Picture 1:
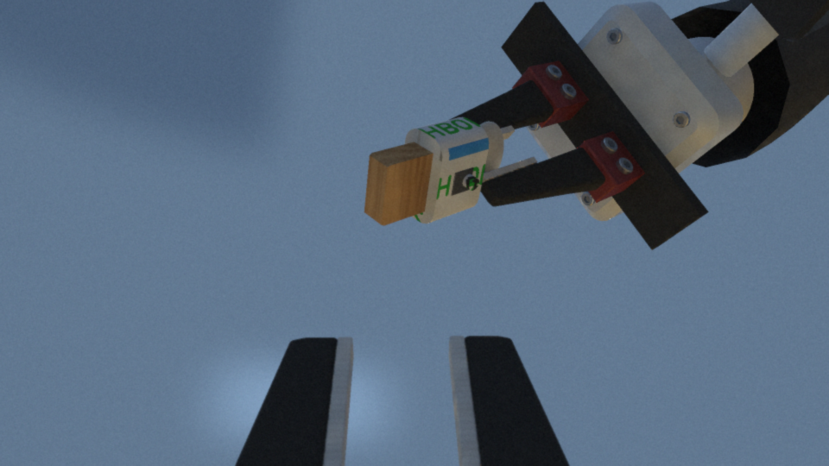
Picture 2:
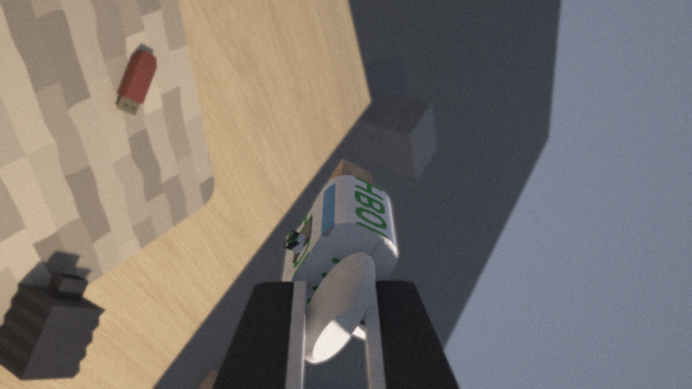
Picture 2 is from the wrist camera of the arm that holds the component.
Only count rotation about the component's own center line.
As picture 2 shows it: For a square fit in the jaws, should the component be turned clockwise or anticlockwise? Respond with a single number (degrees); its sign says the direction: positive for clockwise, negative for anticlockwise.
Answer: -29
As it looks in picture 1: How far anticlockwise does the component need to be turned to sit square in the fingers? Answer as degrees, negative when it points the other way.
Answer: -29
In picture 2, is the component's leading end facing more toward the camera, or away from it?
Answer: away
